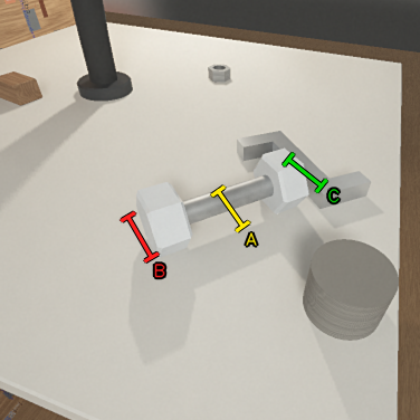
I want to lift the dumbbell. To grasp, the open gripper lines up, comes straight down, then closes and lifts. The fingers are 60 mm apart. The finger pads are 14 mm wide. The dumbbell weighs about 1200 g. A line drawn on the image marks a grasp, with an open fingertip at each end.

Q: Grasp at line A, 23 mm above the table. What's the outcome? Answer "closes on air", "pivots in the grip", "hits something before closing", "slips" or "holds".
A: holds
